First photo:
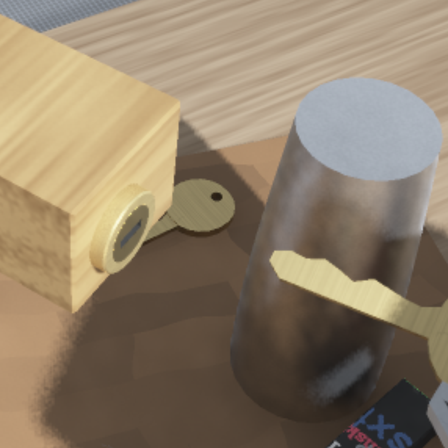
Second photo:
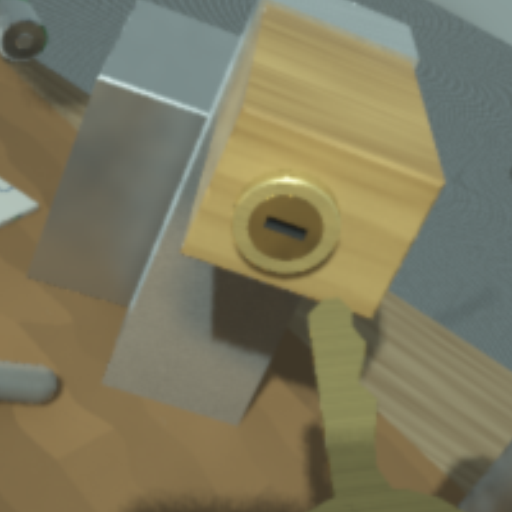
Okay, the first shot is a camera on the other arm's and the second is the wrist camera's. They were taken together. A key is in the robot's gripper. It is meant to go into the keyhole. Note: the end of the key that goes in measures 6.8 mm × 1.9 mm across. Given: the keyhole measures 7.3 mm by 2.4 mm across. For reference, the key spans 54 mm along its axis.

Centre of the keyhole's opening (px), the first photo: [130, 233]
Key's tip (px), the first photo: [272, 257]
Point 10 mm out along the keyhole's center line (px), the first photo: [173, 256]
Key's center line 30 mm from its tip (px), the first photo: [425, 318]
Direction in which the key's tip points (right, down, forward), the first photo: [-0.88, -0.38, 0.28]
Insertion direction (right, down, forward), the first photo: [-0.83, -0.46, 0.32]
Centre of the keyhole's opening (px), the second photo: [285, 228]
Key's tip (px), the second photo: [331, 303]
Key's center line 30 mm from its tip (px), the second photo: [366, 488]
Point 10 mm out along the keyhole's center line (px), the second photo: [283, 262]
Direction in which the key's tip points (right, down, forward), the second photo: [-0.15, -0.38, 0.91]
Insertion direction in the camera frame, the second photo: [-0.04, -0.36, 0.93]
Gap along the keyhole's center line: 28.5 mm
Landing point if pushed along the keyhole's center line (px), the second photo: [330, 198]
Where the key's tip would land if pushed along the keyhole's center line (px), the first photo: [145, 191]
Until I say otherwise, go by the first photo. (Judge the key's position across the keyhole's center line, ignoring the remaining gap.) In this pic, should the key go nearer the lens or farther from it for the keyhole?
Farther
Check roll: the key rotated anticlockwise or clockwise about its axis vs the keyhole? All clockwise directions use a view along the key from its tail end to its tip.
Anticlockwise
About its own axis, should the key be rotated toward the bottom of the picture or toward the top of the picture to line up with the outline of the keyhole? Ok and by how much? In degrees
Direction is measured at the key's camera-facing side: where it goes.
Up, 24 degrees
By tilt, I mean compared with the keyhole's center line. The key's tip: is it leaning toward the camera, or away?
toward
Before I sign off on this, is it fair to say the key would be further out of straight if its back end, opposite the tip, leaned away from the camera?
Yes
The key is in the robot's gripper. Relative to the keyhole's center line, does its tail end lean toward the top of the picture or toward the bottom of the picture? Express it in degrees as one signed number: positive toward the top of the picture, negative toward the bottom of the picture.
6
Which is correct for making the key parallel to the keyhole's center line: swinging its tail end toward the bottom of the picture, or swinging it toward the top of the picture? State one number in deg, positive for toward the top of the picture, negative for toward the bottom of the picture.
-6
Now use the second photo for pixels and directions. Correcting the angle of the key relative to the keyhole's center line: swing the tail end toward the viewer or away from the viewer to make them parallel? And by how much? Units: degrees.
Toward, 1 degree
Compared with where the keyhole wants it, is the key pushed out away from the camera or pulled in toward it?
Pulled in
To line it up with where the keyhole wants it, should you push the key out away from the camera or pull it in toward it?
Push out
